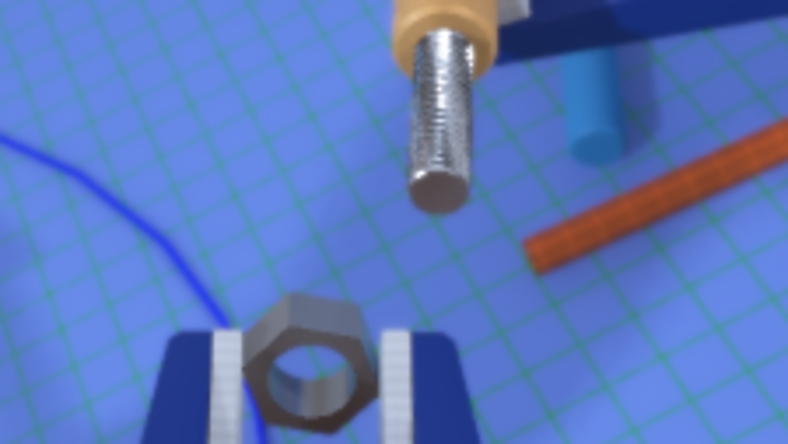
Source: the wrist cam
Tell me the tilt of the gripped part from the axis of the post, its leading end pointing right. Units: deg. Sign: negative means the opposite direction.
-4
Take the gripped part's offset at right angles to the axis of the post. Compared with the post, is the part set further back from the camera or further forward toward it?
Further forward
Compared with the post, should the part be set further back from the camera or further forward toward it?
Further back
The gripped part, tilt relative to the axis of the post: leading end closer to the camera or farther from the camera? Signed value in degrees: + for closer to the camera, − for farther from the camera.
-11
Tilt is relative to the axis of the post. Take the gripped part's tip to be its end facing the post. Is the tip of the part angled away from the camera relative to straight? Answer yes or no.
yes
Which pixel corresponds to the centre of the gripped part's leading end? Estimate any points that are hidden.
(311, 344)
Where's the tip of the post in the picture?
(438, 193)
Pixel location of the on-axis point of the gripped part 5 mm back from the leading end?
(311, 381)
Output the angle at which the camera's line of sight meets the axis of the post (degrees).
41°
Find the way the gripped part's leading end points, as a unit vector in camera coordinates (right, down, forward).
[-0.01, -0.55, 0.84]
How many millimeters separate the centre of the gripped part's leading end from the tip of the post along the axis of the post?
25.0 mm
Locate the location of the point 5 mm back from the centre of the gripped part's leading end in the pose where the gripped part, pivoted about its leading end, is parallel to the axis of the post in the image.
(306, 390)
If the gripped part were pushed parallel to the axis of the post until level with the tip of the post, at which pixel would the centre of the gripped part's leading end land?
(332, 144)
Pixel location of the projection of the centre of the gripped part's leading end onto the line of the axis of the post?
(431, 394)
